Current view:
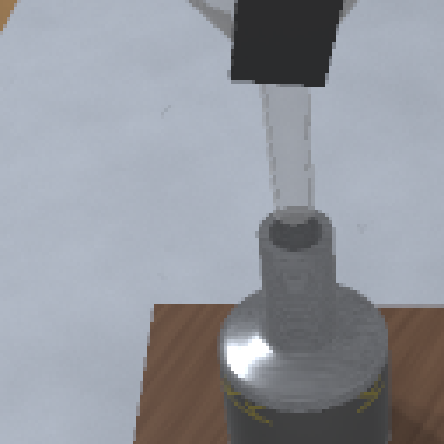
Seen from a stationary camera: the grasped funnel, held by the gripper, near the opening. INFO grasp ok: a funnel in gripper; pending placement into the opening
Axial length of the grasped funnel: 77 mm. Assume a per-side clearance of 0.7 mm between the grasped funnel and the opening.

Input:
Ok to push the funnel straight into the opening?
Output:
Yes. It's lined up and straight, so guide it straight in.
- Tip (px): (293, 211)
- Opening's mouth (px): (295, 232)
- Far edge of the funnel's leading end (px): (292, 198)
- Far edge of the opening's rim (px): (294, 213)
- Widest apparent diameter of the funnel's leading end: 39 px
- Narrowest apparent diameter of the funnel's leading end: 26 px
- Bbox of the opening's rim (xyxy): [268, 213, 322, 251]
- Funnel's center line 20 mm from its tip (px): (288, 138)
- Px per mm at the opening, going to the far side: 3.2
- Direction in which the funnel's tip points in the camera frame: [0.07, 0.62, 0.78]
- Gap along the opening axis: 6 mm
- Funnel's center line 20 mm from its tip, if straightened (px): (288, 139)
